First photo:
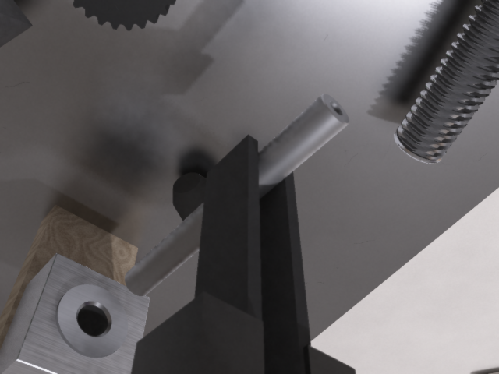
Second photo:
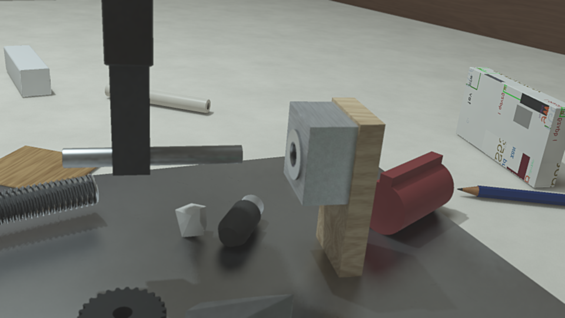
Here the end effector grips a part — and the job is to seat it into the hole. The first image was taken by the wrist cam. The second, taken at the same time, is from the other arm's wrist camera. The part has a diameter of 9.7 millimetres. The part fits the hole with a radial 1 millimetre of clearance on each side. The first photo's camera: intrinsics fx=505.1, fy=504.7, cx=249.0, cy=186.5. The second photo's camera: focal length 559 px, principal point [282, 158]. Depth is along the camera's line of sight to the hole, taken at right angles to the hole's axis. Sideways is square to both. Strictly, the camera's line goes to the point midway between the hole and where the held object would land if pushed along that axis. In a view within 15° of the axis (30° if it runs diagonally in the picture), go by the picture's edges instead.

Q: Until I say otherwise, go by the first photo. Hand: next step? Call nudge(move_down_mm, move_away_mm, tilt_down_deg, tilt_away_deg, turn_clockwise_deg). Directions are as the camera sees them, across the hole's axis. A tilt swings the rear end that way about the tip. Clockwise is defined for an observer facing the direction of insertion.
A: nudge(-0.4, 0.7, 0, 0, 0)
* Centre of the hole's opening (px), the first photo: [94, 318]
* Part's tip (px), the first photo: [137, 282]
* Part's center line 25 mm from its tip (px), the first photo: [183, 242]
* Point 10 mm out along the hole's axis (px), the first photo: [109, 305]
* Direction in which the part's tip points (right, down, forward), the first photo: [-0.66, 0.57, 0.49]
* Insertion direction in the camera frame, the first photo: [-0.66, 0.57, 0.49]
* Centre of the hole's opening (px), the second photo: [293, 154]
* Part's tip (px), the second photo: [241, 154]
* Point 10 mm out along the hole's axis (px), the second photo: [274, 154]
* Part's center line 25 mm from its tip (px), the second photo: [193, 155]
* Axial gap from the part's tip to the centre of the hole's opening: 28.0 mm
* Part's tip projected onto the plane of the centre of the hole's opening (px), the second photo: [293, 153]
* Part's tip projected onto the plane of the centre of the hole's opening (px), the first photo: [93, 320]
